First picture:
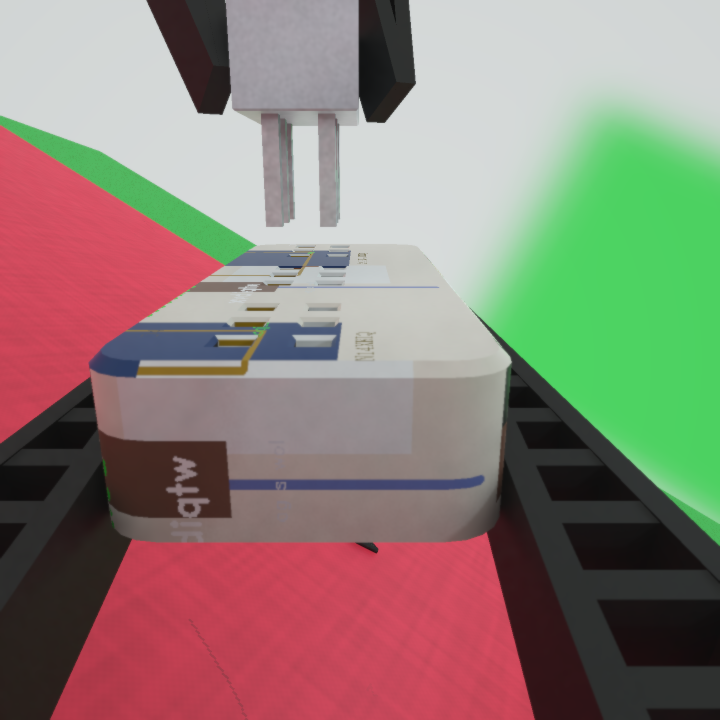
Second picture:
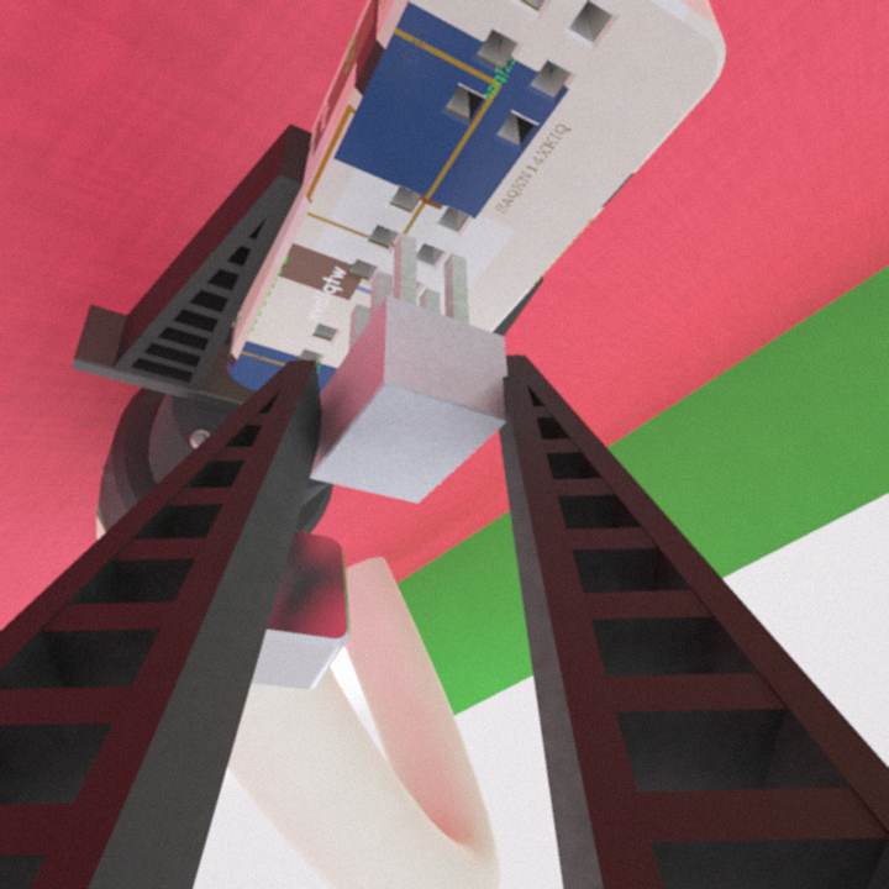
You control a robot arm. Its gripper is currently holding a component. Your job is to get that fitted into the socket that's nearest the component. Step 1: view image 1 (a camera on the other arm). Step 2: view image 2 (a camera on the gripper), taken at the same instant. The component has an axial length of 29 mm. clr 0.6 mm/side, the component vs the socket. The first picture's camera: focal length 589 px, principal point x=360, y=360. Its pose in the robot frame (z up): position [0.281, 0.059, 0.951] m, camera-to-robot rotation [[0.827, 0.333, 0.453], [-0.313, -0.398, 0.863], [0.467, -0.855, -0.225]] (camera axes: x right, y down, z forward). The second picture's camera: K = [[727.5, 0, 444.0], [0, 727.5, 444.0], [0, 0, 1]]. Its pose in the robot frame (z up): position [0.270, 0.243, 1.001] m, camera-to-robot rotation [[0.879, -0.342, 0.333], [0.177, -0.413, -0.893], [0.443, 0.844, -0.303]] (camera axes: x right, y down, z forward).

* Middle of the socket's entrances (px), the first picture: x=307, y=274
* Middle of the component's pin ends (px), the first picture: x=306, y=222
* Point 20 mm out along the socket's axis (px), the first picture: x=304, y=147
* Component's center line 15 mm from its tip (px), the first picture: x=303, y=123
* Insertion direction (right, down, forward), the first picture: [0.00, 0.95, 0.30]
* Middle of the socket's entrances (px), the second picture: x=406, y=248
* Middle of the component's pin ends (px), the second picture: x=406, y=286
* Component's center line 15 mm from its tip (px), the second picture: x=404, y=365
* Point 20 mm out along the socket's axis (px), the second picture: x=404, y=346
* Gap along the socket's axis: 8.5 mm
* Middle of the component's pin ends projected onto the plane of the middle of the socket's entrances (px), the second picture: x=406, y=247
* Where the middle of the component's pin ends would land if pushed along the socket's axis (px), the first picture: x=307, y=274

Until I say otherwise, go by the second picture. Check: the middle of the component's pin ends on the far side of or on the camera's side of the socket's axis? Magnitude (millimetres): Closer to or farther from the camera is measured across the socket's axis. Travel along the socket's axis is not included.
0.2 mm to the camera's side

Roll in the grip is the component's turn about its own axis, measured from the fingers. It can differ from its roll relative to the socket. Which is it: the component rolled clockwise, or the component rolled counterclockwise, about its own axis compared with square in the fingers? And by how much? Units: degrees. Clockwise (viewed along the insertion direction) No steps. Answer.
30° clockwise

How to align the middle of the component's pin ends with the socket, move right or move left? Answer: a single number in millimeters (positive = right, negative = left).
-0.1

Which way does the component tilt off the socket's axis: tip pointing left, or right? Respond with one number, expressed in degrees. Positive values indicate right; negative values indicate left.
0
